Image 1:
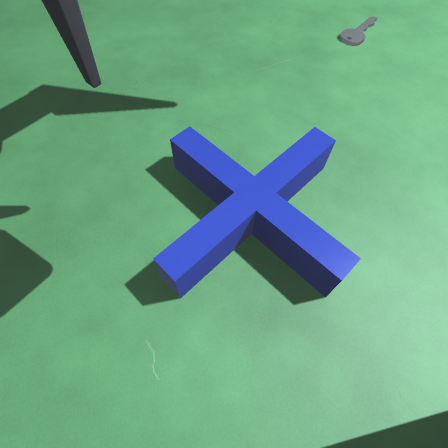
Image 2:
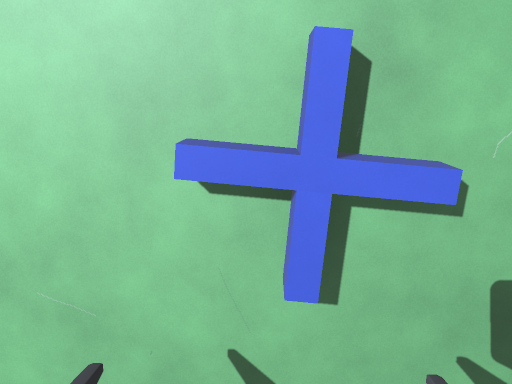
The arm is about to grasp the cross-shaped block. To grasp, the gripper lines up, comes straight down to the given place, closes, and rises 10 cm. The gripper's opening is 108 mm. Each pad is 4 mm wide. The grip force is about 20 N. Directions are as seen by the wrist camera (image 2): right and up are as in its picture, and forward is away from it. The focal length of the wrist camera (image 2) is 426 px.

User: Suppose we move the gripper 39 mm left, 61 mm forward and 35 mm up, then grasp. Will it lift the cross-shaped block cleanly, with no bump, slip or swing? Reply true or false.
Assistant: false

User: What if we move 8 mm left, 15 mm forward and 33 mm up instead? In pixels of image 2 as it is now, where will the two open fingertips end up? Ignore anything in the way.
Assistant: (97, 263) and (388, 271)

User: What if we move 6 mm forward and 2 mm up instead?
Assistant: (108, 355) and (417, 365)
